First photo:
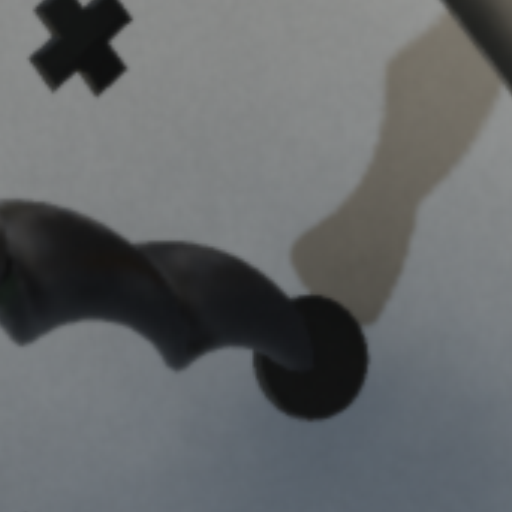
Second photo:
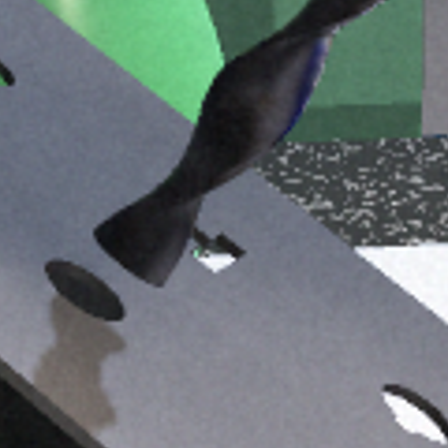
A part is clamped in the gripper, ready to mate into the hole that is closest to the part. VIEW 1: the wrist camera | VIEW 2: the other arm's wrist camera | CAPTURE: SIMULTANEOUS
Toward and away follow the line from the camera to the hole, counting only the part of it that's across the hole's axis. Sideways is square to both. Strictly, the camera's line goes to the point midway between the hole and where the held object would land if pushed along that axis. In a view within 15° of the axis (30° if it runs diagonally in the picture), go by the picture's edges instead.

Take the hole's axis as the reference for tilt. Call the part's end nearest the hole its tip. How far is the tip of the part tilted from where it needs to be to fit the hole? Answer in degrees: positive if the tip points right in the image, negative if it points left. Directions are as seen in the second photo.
-3°
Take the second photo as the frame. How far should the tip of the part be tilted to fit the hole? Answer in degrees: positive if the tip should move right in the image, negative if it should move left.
+3°
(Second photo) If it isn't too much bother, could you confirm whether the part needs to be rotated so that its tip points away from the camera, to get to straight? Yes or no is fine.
No
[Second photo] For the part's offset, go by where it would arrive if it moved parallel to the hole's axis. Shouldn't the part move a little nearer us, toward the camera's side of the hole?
No
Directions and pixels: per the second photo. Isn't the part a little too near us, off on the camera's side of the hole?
Yes
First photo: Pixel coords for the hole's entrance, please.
(310, 357)
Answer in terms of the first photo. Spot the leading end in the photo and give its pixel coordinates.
(274, 326)
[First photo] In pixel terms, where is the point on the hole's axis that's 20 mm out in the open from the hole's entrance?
(199, 370)
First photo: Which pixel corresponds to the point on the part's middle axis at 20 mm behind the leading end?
(167, 303)
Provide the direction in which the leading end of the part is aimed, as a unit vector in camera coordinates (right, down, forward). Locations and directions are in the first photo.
[0.30, 0.12, 0.95]
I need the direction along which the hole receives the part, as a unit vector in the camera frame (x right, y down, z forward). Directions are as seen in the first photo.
[0.34, 0.00, 0.94]
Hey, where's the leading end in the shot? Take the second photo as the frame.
(127, 258)
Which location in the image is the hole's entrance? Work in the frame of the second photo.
(85, 290)
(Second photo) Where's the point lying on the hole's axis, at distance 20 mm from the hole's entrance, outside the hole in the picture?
(182, 151)
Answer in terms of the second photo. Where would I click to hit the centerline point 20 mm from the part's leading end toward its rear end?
(231, 129)
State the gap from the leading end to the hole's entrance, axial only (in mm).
6.9
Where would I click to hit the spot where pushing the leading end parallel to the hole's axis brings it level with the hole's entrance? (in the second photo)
(94, 306)
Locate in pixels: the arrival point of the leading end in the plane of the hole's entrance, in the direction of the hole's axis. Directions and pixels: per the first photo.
(310, 323)
